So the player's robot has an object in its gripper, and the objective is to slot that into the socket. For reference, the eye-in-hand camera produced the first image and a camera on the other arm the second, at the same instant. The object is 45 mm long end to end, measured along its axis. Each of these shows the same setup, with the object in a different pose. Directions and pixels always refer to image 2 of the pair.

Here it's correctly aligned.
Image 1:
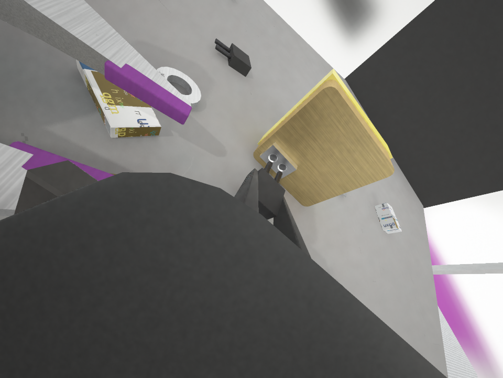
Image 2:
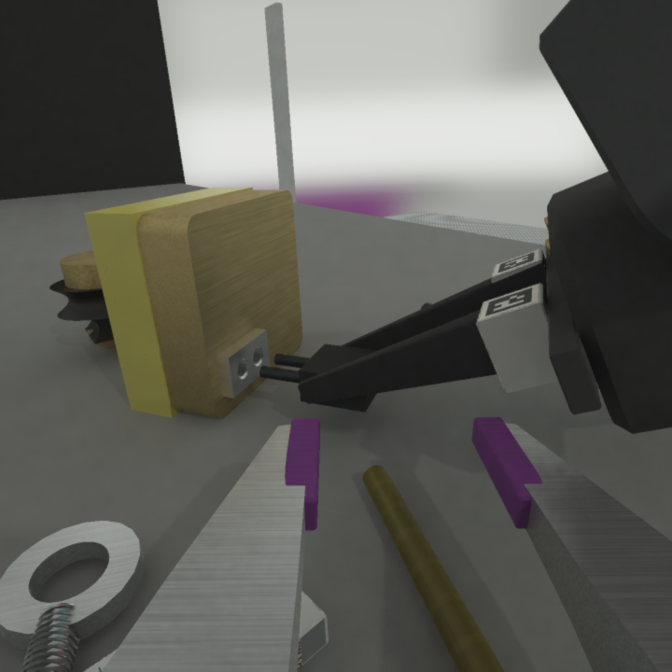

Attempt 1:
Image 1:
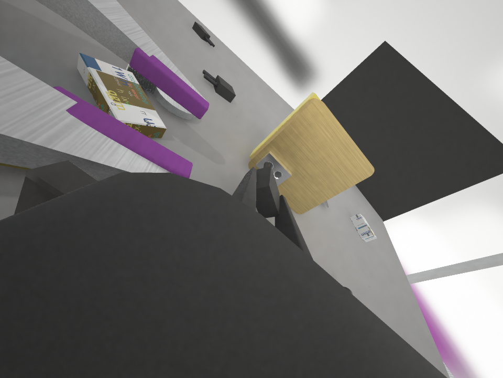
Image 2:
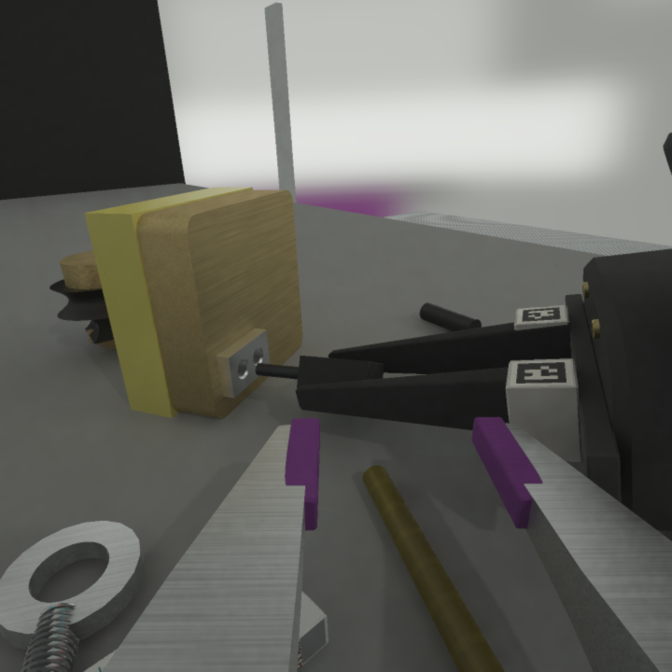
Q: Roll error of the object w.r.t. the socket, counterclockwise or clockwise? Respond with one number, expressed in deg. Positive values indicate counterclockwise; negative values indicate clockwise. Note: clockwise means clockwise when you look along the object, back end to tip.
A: -28

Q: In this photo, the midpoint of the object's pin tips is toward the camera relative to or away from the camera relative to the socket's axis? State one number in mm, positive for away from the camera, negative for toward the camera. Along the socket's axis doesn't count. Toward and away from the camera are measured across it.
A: -5.3

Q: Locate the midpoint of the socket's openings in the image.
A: (251, 362)

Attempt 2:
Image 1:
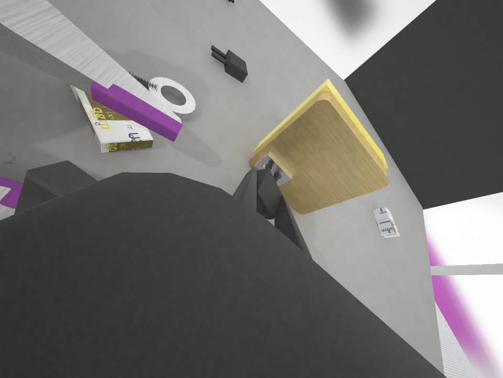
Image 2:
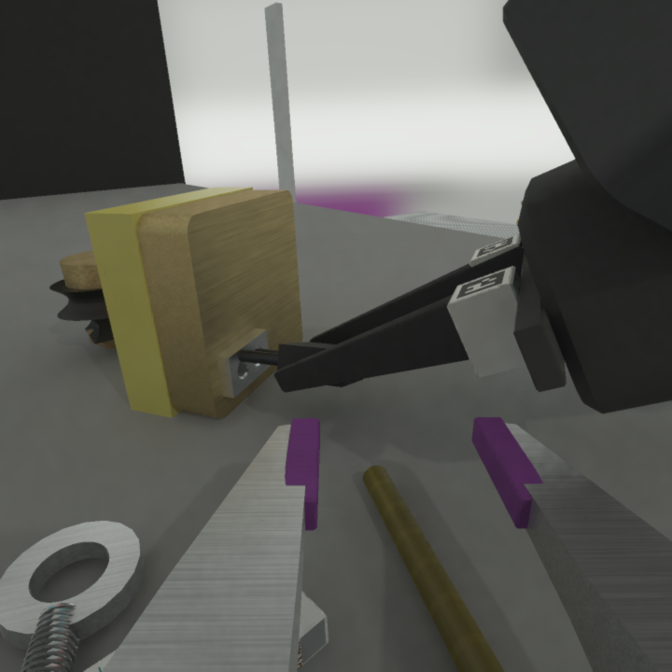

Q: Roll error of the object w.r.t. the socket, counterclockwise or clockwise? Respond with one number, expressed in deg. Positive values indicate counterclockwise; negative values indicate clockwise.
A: -21

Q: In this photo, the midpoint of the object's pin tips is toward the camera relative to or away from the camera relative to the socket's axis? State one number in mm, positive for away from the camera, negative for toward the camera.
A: -4.8

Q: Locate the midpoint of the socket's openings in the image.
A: (251, 362)

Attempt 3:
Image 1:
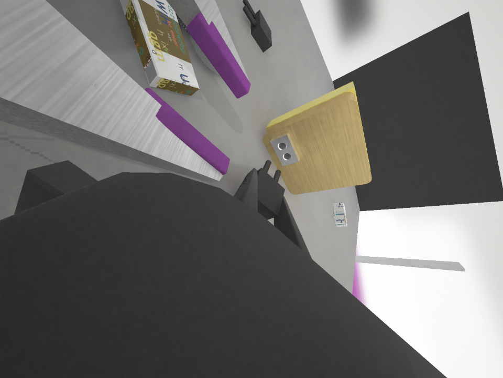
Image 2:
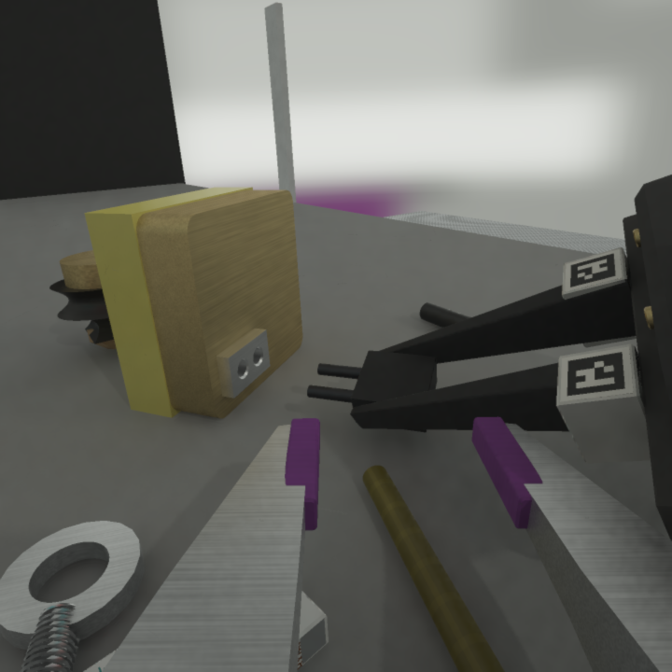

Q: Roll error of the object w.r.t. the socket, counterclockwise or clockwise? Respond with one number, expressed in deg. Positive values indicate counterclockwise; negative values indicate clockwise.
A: 18

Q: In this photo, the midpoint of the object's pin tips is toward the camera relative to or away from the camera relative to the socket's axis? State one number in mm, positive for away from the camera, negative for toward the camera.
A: -2.0

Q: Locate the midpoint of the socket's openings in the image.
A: (251, 362)

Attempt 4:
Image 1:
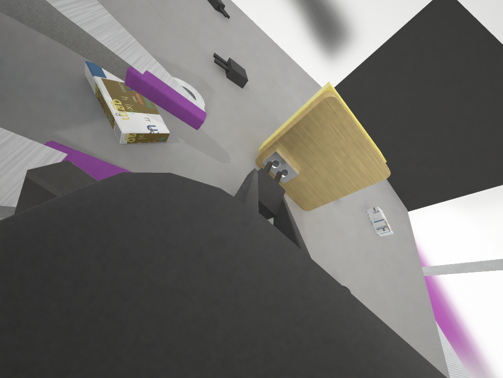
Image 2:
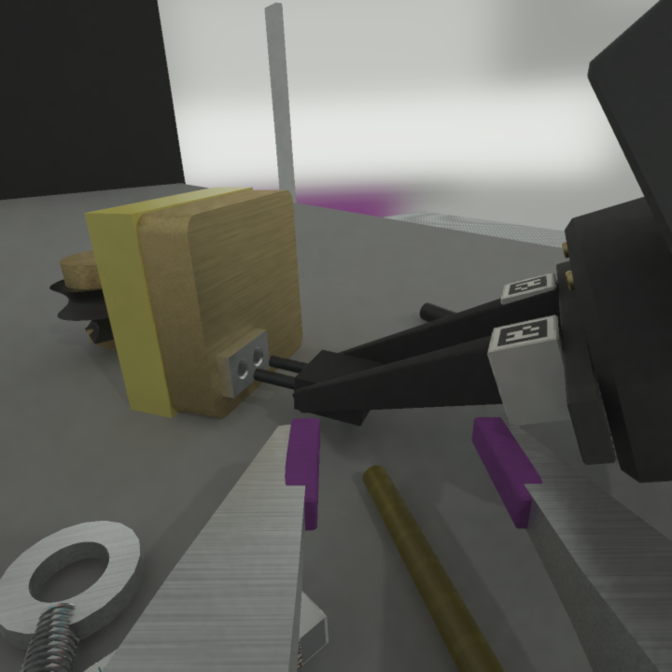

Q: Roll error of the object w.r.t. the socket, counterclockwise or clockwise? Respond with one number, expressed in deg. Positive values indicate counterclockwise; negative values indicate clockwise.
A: 0

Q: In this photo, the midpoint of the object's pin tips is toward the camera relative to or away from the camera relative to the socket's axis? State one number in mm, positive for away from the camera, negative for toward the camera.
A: -6.3

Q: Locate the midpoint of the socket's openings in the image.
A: (251, 362)

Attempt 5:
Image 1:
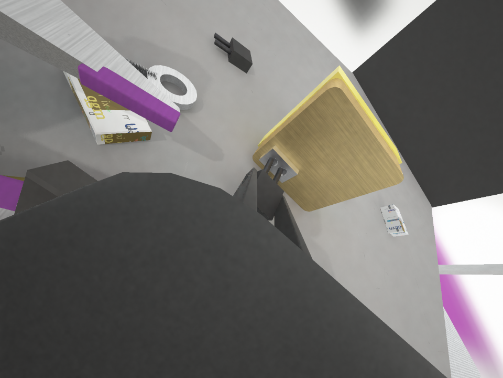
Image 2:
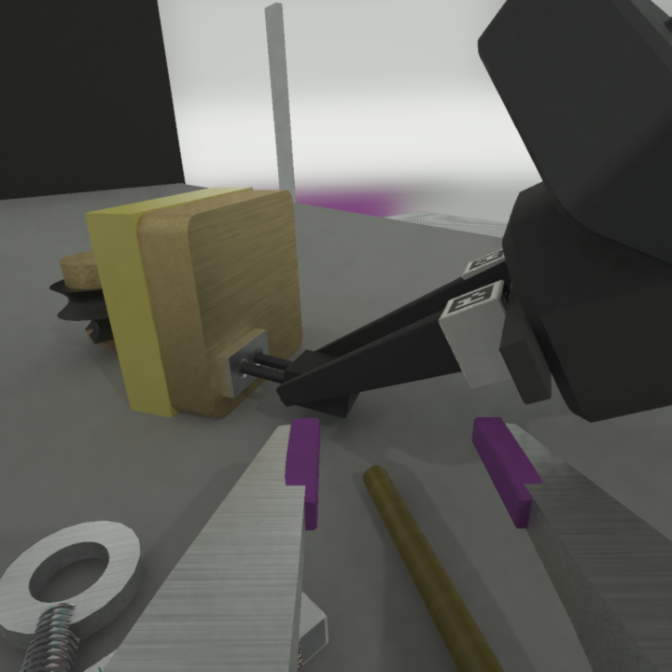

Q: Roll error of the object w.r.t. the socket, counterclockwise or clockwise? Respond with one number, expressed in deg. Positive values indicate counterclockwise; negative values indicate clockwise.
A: -7

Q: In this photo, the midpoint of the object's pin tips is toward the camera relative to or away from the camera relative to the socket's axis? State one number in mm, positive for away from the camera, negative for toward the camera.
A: -3.2

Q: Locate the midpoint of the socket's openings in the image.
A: (251, 362)
